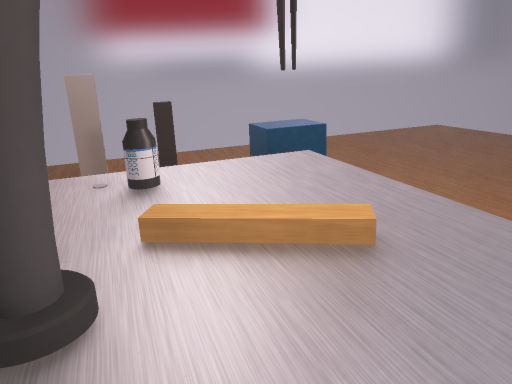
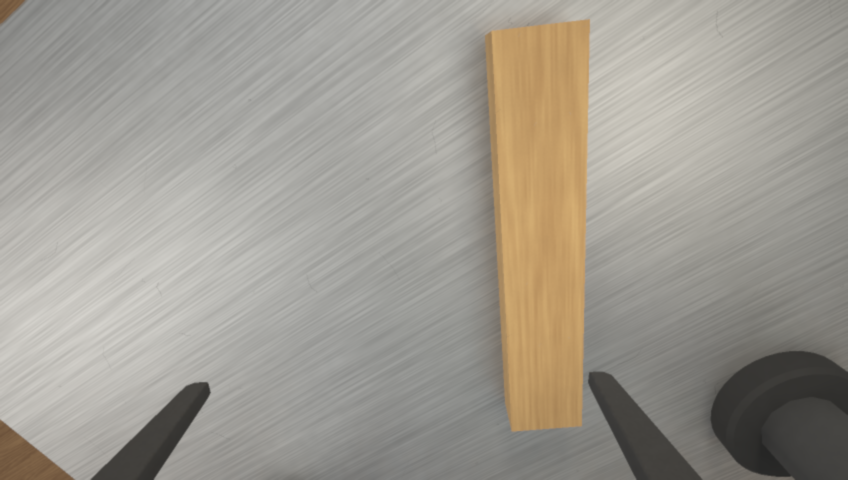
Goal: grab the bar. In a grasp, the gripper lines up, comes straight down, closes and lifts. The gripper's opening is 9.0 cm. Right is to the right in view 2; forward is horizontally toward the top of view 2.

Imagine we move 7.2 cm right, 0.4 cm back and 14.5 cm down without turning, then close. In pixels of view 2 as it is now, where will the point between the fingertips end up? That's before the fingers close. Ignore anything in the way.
(546, 215)

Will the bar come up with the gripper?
Yes
